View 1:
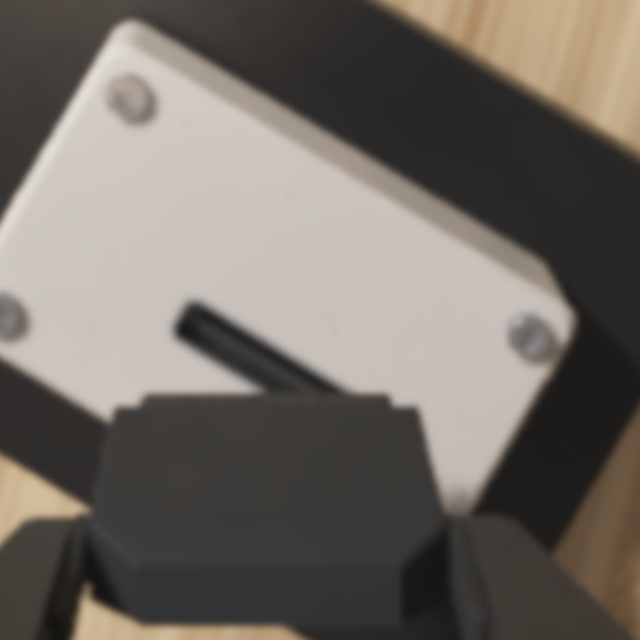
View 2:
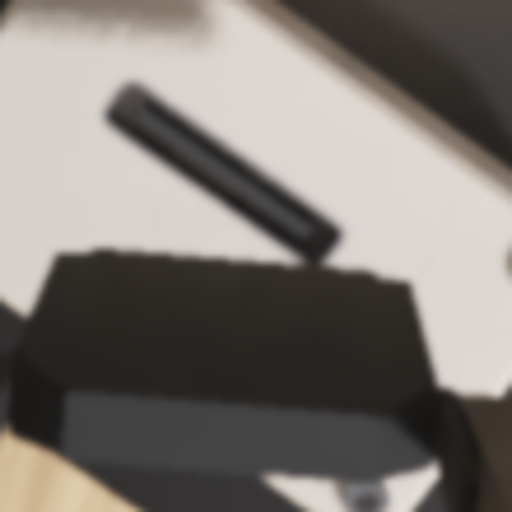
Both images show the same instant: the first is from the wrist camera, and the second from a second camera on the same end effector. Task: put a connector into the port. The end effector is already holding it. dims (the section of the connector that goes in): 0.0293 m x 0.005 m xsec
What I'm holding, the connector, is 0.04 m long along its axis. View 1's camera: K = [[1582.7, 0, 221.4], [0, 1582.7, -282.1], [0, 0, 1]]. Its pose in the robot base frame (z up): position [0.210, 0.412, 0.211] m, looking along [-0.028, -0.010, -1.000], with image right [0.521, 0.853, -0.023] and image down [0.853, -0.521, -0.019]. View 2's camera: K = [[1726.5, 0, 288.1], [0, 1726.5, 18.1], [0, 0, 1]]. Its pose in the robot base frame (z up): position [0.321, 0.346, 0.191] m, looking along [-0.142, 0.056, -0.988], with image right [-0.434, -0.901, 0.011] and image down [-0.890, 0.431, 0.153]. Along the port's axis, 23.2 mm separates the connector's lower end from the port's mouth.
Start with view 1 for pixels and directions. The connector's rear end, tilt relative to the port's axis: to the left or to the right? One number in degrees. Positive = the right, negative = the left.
0

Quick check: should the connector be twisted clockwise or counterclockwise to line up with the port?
clockwise

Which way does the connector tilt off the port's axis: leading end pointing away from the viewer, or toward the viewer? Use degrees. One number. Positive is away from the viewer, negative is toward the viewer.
0

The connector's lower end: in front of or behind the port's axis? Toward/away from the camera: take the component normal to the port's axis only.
In front

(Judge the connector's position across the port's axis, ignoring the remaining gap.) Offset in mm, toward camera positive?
4.8 mm

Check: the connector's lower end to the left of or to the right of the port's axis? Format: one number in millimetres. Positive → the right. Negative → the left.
-1.7

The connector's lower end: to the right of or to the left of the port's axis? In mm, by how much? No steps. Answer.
1.7 mm left

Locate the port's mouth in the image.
(279, 375)

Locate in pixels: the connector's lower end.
(265, 412)

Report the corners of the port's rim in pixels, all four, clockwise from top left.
(191, 297), (388, 416), (367, 452), (169, 333)

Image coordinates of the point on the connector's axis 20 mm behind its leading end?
(266, 493)

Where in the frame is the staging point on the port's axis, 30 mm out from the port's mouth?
(282, 481)

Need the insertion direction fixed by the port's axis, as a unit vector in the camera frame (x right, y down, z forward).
[0.02, 0.02, 1.00]

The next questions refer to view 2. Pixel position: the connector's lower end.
(232, 280)

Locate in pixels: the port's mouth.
(224, 175)

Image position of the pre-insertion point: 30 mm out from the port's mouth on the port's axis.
(216, 252)

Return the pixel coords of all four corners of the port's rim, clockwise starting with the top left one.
(130, 79), (346, 232), (317, 270), (101, 118)

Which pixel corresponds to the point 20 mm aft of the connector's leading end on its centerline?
(227, 350)

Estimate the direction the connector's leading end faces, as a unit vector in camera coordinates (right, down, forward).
[-0.01, -0.15, 0.99]

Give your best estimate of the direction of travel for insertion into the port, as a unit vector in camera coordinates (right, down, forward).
[-0.01, -0.15, 0.99]

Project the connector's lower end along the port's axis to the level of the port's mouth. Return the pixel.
(236, 218)

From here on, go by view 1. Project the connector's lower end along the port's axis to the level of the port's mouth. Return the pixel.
(265, 338)
